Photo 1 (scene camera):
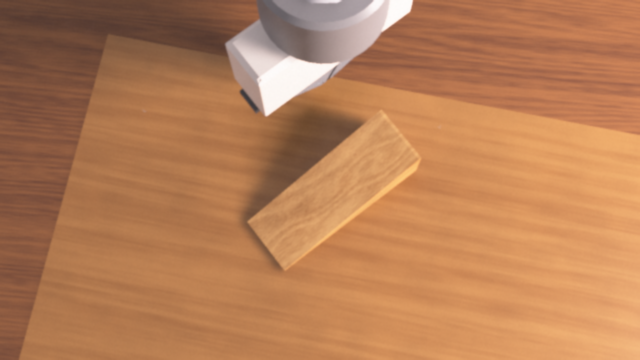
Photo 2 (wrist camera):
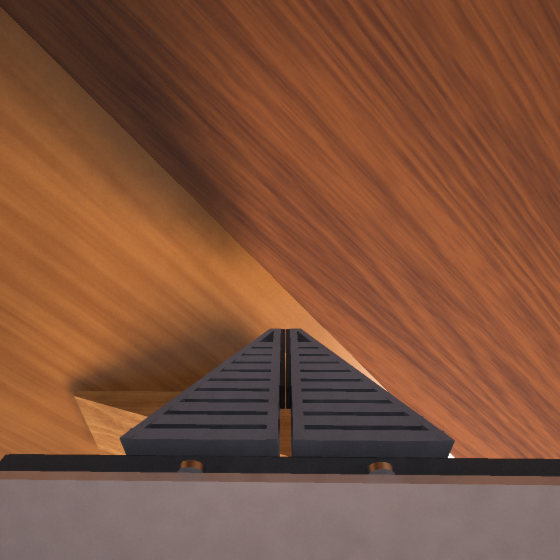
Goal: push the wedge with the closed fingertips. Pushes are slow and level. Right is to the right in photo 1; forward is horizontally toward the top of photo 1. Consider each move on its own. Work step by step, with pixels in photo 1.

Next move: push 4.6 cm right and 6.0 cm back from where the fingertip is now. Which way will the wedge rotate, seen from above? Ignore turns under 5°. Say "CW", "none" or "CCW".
Center of mass: (351, 178)
Path: (323, 75) to (395, 163)
Looking along the push, its line passes 2.8 cm left of the center of mass.
Pushing on the left turns it clockwise.
Answer: CW

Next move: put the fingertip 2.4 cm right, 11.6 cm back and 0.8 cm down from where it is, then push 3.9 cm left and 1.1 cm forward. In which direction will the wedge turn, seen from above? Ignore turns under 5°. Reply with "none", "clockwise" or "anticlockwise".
Center of mass: (351, 178)
Path: (361, 252) to (300, 235)
Looking along the push, its line passes 4.4 cm left of the center of mass.
Pushing on the left turns it clockwise.
Answer: clockwise

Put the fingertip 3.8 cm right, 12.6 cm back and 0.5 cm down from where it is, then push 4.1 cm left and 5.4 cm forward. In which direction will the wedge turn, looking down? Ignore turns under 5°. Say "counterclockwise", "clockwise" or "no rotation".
Center of mass: (351, 178)
Path: (383, 266) to (317, 183)
Looking along the push, its line passes 1.9 cm left of the center of mass.
Pushing on the left turns it clockwise.
Answer: clockwise

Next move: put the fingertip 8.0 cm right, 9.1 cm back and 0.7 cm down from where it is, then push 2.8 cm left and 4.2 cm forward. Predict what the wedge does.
Center of mass: (351, 178)
Path: (448, 212) to (403, 149)
Looking along the push, its line passes 4.0 cm right of the center of mass.
Pushing on the right turns it counterclockwise.
Answer: It slides, and turns counterclockwise by about 20° (seen from above).

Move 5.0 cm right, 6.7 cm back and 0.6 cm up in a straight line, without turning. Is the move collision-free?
Path of the gripper's tip: (323, 75) to (402, 171)
Height above the table: 1.7 cm to 2.3 cm
After 3.9 cm, a finger hits the wedge at (381, 110).
Answer: No

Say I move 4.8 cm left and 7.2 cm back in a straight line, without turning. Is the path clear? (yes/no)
Path of the gripper's tip: (323, 75) to (247, 182)
Height above the table: 1.7 cm to 1.7 cm
Nothing is in the way.
Answer: yes
